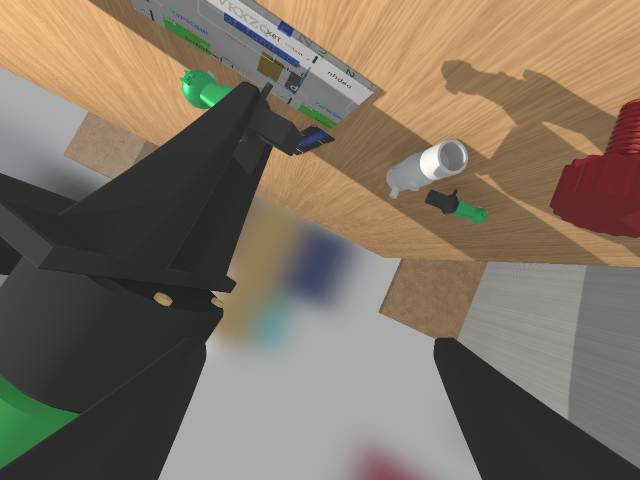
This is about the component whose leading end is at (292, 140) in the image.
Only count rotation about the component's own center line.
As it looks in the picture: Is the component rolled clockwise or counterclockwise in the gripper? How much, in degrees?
7° counterclockwise
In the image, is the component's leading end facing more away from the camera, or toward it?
Toward
